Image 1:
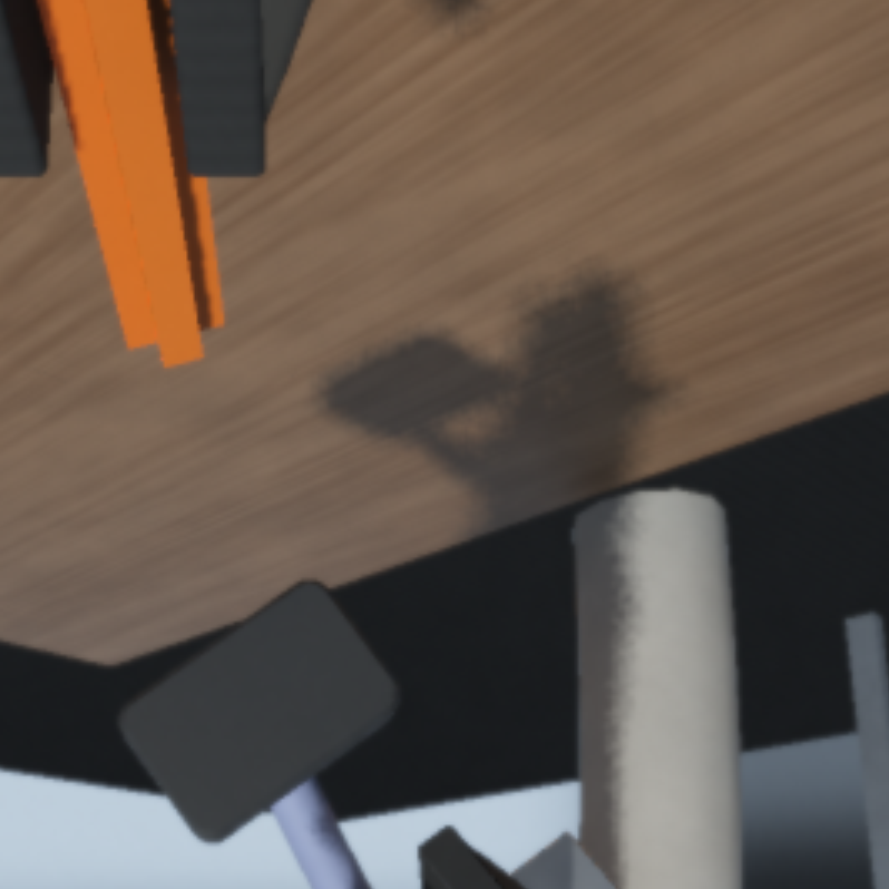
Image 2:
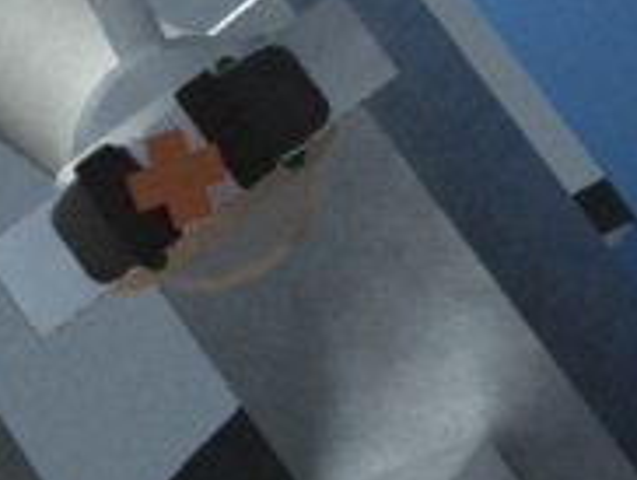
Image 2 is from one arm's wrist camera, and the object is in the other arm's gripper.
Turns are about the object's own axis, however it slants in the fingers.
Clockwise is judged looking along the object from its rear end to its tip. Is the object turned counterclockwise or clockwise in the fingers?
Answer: Counterclockwise
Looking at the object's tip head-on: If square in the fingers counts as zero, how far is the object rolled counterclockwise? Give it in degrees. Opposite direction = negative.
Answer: -16
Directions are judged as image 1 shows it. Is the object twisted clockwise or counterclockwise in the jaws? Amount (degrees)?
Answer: Counterclockwise, 16°
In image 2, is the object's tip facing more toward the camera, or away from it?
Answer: Toward
